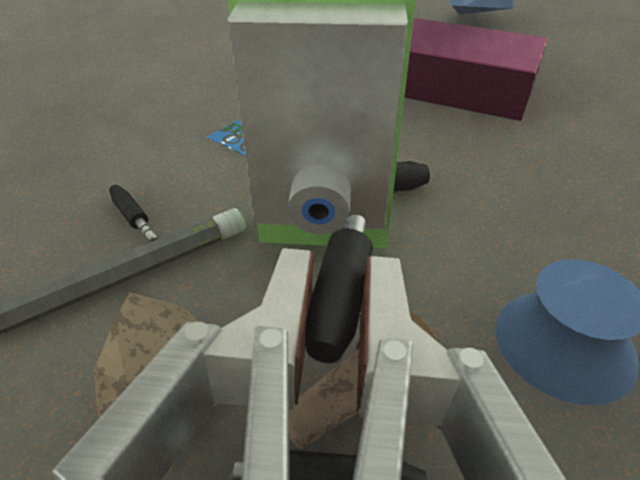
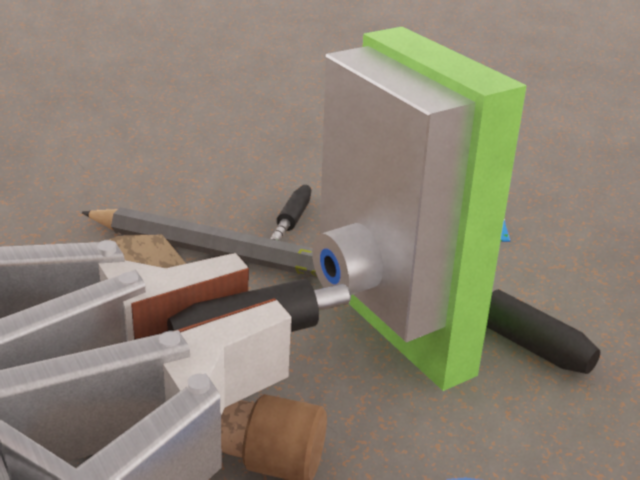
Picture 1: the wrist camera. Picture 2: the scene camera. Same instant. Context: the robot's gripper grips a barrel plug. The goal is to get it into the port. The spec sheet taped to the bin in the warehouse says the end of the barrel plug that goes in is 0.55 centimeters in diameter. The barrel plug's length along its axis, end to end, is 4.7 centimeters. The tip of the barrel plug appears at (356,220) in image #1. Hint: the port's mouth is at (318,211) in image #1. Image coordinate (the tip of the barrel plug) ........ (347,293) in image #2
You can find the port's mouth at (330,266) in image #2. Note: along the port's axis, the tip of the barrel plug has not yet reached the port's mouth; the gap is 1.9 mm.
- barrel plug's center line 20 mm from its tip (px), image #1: (344,268)
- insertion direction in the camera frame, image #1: [0.08, -0.68, 0.73]
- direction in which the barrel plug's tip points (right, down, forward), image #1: [0.21, -0.66, 0.72]
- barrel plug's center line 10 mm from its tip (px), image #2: (312,301)
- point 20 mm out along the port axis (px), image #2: (265,287)
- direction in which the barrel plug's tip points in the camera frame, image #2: [0.91, -0.18, 0.37]
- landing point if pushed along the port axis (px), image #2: (353,291)
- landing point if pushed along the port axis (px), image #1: (356,216)

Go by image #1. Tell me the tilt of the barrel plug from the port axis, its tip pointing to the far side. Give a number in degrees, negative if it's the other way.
0

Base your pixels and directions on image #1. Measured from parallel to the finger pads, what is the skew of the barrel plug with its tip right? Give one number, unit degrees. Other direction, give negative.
7

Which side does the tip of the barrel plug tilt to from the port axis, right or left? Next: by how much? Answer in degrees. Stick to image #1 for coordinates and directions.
8 degrees right

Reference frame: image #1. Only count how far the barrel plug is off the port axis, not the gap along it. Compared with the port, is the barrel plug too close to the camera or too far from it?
Too far

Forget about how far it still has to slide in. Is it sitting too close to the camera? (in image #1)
No

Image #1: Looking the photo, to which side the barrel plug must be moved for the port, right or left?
Left

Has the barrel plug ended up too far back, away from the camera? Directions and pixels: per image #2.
No

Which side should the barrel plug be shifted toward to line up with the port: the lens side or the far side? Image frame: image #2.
the far side
